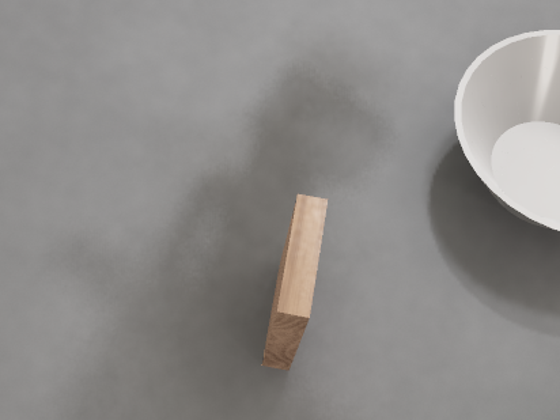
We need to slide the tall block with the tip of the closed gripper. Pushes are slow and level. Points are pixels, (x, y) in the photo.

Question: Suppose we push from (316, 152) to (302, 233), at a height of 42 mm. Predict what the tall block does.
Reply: It slides along with almost no turn.
